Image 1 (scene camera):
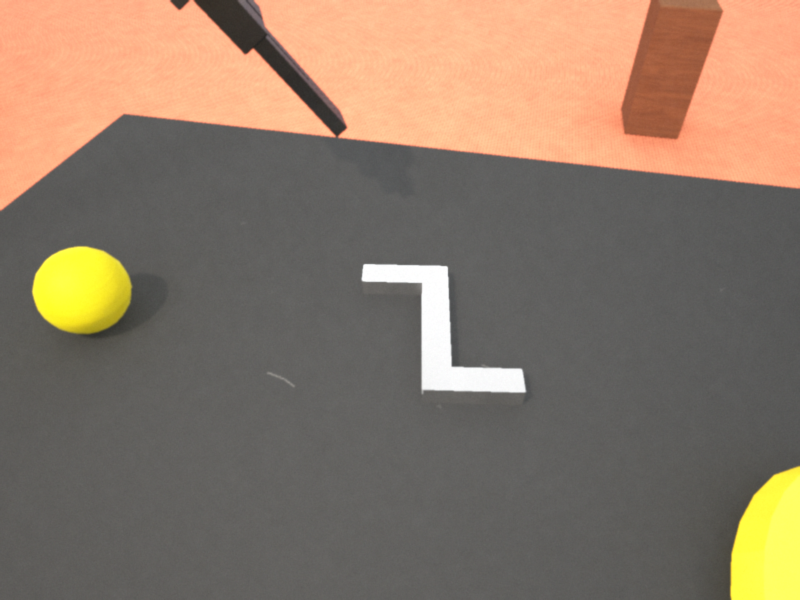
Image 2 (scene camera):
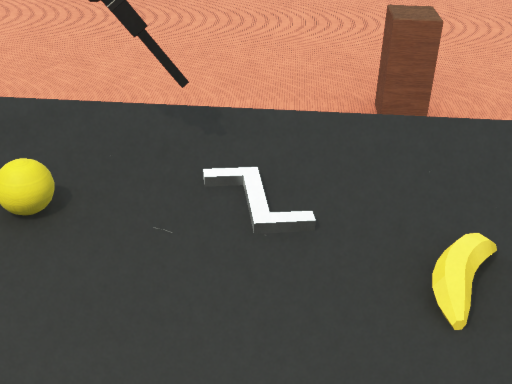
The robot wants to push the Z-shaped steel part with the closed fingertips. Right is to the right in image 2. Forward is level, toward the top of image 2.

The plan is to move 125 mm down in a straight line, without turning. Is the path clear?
No.
